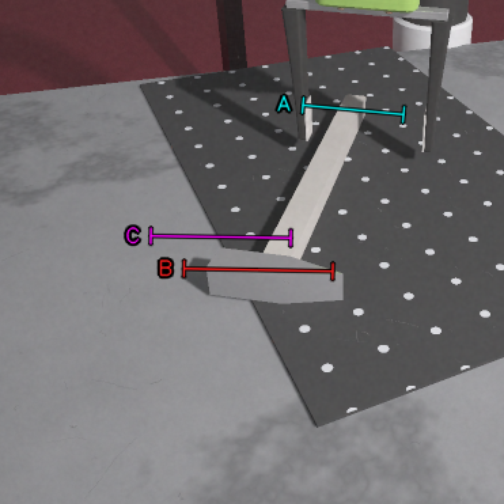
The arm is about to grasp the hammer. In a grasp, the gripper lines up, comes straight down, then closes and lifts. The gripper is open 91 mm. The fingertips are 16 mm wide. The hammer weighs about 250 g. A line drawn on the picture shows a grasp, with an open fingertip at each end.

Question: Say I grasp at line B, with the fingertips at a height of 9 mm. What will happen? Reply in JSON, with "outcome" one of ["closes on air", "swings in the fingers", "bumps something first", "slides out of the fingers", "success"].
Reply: {"outcome": "success"}
